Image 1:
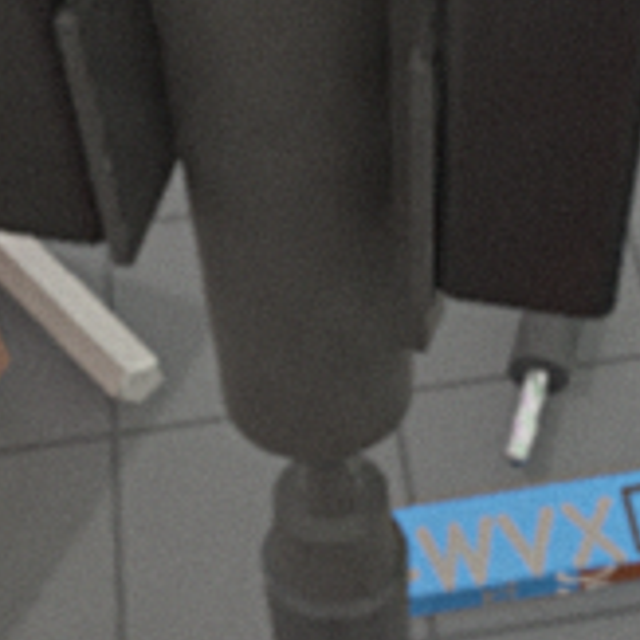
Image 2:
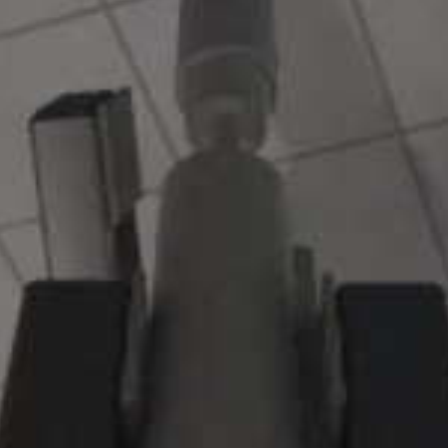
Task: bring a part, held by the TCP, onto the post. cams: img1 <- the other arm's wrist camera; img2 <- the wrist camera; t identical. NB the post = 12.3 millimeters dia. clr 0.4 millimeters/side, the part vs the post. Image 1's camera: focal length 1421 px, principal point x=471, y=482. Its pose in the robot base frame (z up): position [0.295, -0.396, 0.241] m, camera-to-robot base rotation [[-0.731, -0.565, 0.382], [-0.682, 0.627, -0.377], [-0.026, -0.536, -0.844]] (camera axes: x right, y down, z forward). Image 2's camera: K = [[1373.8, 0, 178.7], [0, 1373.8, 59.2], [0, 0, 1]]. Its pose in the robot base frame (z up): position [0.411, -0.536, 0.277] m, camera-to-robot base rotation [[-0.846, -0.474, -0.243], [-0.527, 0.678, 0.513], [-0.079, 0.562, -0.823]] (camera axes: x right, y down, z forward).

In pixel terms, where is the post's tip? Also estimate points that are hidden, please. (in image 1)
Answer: x=327, y=452
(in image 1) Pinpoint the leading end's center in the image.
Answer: x=318, y=387
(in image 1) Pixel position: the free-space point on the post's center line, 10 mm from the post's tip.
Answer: x=321, y=381
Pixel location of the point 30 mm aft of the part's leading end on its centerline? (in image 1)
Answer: x=294, y=107
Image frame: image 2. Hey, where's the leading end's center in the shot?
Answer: x=223, y=199
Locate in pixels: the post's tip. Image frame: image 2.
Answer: x=226, y=157
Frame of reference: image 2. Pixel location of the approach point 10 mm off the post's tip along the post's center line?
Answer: x=225, y=201
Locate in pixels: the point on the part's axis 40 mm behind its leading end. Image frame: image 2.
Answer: x=221, y=432
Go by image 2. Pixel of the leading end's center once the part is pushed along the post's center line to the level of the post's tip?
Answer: x=224, y=158
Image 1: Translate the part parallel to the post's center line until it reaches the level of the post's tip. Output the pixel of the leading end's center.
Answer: x=324, y=452
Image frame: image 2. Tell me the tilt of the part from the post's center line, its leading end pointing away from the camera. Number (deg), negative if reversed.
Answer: 0
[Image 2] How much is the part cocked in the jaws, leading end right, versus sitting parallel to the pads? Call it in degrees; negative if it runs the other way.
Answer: 0
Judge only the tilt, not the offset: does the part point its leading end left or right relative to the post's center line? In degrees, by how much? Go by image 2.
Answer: 0°
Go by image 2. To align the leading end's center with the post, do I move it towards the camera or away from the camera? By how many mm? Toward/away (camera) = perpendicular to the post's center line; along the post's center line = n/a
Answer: towards, 0.1 mm
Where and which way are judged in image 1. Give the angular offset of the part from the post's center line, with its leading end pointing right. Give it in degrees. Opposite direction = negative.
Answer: 0
